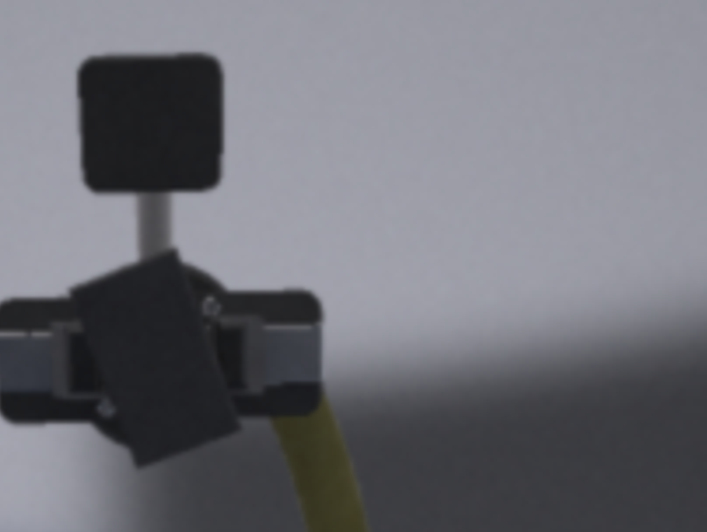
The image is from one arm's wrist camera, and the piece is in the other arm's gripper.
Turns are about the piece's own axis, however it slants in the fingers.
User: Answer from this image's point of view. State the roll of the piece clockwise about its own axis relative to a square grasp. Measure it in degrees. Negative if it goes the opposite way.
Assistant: -19
